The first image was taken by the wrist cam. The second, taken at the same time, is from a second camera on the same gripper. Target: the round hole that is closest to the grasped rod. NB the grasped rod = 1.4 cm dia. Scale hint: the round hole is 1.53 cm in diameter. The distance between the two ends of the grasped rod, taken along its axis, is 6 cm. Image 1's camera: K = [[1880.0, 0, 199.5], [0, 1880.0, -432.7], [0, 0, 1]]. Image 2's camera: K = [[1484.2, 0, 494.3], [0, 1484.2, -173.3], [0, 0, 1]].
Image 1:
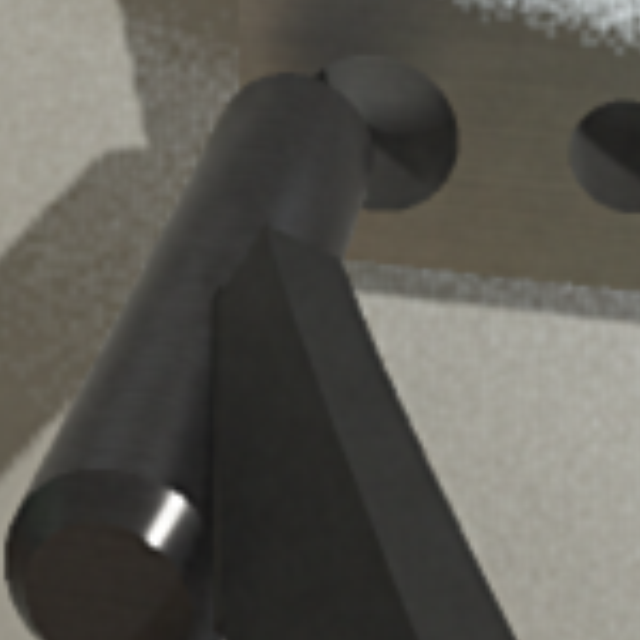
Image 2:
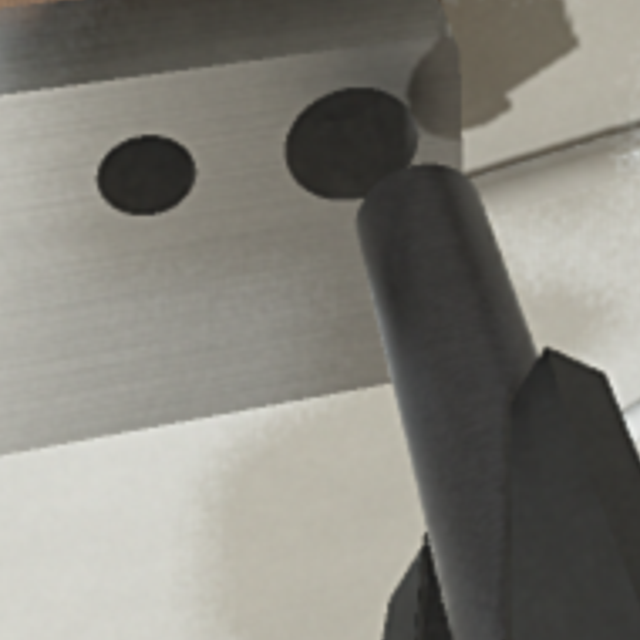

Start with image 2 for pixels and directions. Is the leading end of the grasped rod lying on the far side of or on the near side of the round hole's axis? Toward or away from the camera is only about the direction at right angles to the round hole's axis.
Far side
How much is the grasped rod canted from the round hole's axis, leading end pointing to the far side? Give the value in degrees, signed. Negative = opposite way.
0
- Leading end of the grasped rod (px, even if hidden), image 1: (298, 139)
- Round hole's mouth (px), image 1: (375, 133)
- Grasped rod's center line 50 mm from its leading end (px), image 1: (151, 495)
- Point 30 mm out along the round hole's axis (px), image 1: (319, 306)
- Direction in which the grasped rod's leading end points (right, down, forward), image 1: [0.23, -0.15, 0.96]
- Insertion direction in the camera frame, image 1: [0.23, -0.15, 0.96]
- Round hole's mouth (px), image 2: (352, 145)
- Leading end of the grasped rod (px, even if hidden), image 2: (416, 206)
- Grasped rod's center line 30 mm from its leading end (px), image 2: (476, 407)
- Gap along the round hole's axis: 9 mm
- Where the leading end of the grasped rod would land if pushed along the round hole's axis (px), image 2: (402, 159)
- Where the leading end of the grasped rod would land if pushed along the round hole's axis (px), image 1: (315, 97)
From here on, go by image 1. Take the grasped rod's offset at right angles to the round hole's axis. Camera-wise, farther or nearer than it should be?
Nearer
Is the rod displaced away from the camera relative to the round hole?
No
